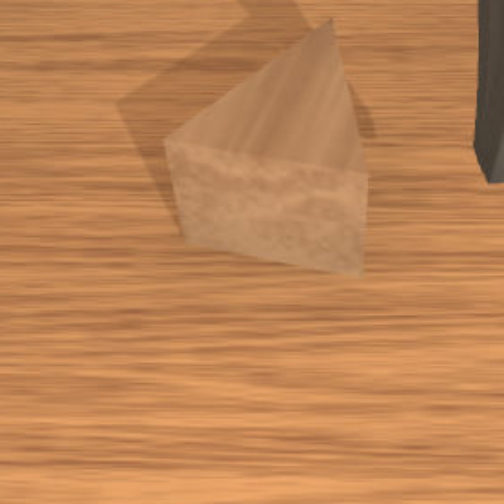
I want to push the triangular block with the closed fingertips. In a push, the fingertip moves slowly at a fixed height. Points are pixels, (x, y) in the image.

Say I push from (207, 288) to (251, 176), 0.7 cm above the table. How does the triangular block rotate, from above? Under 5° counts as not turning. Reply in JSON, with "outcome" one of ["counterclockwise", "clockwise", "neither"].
{"outcome": "clockwise"}

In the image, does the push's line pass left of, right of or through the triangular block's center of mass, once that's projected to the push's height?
Left of it

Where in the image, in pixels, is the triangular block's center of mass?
(292, 157)
